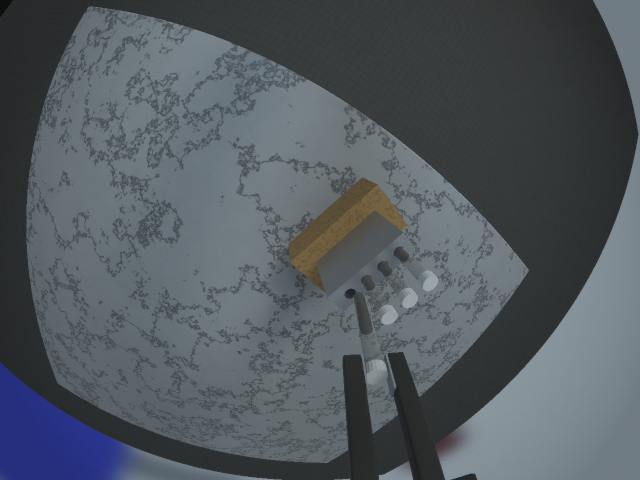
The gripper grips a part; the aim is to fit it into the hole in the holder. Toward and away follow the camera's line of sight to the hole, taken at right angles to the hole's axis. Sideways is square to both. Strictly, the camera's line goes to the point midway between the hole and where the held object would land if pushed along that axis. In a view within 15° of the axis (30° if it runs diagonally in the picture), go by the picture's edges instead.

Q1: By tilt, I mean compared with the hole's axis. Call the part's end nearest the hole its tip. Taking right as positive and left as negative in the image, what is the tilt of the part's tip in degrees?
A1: 7°
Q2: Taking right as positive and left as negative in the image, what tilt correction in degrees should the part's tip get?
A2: -7°
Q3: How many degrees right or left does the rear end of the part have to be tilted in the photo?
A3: 7° right.
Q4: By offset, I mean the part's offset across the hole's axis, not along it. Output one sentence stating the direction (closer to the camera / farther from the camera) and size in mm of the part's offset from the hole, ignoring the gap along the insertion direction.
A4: The part is 5.1 mm closer to the camera.
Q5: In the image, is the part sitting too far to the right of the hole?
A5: Yes
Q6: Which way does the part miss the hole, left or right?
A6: right
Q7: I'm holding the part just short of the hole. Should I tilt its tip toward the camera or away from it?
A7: Toward the camera.
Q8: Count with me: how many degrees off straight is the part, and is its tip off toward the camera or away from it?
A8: 9 degrees, away from the camera.
